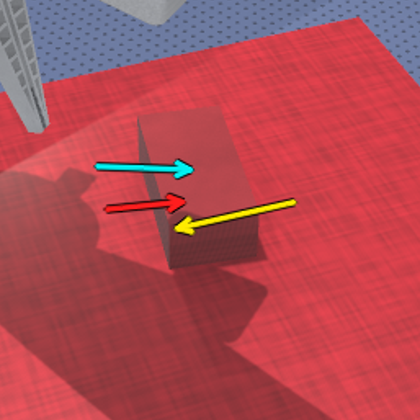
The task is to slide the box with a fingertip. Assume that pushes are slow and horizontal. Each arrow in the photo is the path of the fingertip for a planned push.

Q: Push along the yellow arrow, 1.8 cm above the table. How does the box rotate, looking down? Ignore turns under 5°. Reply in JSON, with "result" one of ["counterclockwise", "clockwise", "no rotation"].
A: {"result": "clockwise"}
